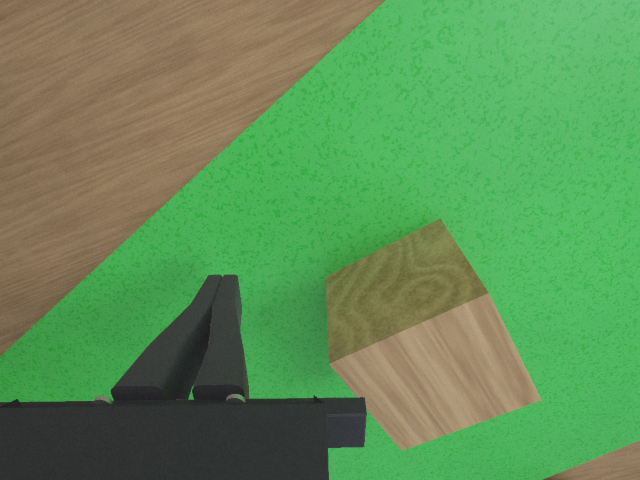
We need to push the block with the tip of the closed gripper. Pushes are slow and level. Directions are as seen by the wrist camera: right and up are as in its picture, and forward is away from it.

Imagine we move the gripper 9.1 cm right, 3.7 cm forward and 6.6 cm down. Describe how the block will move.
It slides, and turns counterclockwise by about 15° (seen from above).

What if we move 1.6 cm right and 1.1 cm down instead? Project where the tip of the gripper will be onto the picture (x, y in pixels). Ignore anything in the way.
(263, 319)

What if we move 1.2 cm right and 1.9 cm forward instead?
(260, 287)
